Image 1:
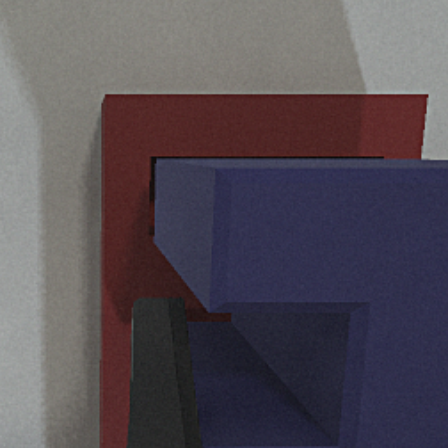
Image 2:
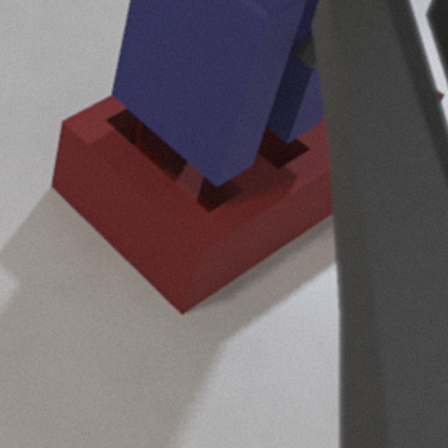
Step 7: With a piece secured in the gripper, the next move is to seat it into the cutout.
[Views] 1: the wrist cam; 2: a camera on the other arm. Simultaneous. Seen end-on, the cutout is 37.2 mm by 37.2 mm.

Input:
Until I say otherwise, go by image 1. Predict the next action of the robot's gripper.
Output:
It's lined up and straight, so slide it straight in.
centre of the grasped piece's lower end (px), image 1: (271, 281)
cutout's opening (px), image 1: (260, 272)
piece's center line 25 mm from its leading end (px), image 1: (320, 315)
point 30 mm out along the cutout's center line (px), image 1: (312, 309)
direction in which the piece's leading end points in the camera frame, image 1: [0.00, -0.26, 0.97]
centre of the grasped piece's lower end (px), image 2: (214, 111)
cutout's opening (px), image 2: (207, 134)
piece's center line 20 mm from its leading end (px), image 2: (231, 53)
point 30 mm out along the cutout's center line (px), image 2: (232, 47)
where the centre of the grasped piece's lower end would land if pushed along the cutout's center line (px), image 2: (207, 134)
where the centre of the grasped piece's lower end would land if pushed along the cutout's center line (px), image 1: (259, 273)
